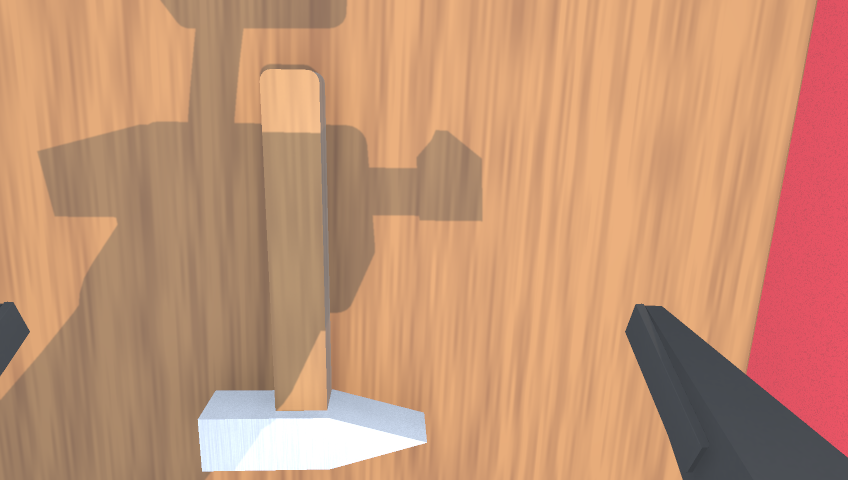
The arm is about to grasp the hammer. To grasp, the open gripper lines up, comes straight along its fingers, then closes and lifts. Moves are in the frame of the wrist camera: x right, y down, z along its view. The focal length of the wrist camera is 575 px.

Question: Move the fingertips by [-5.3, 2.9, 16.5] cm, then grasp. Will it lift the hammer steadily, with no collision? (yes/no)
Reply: no

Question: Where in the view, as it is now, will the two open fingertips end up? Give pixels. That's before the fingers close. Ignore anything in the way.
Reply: [158, 331] and [388, 331]
